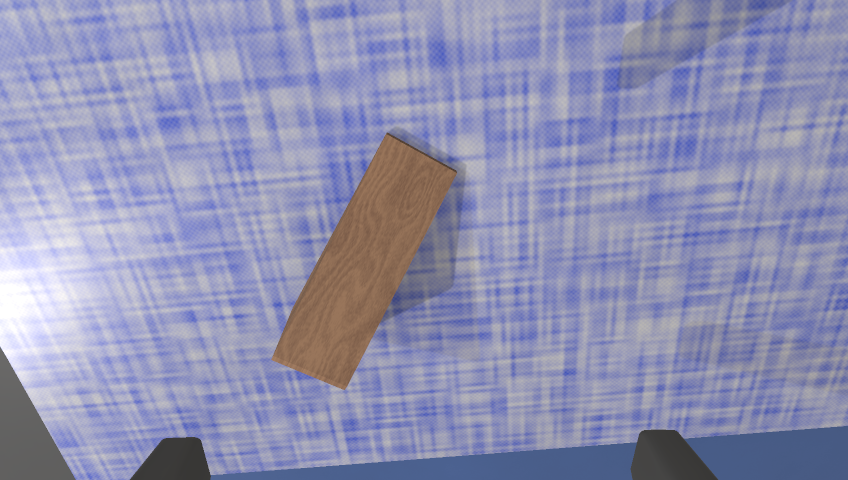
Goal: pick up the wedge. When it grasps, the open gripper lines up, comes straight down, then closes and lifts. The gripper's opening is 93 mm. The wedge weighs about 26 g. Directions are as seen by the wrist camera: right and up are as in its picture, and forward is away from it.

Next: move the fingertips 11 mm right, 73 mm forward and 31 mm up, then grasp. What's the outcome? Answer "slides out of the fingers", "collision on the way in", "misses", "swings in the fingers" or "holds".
collision on the way in

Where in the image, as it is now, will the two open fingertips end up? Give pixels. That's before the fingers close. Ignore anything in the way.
[325, 283] and [579, 280]

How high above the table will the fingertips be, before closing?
15 mm
